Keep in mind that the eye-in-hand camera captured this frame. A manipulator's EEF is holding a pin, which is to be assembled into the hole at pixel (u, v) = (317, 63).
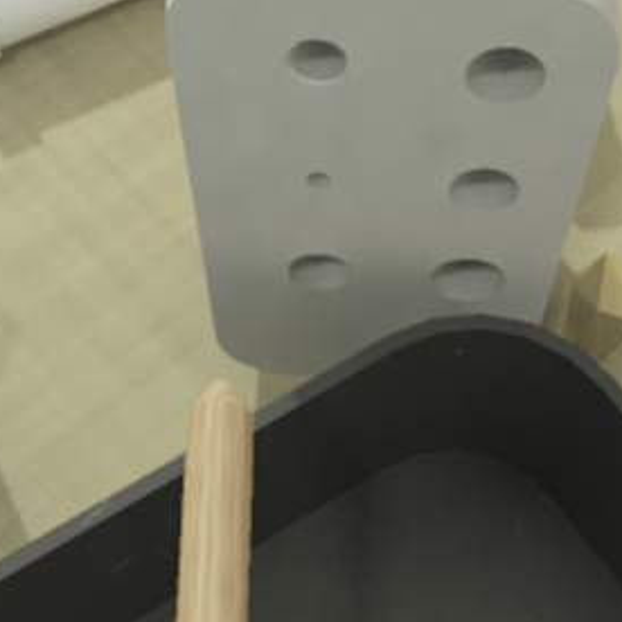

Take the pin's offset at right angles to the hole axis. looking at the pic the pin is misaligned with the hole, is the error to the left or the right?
to the left
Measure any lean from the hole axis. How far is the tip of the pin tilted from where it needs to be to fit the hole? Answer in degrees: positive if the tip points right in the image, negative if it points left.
-1.9°
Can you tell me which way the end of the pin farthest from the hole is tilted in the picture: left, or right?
Right
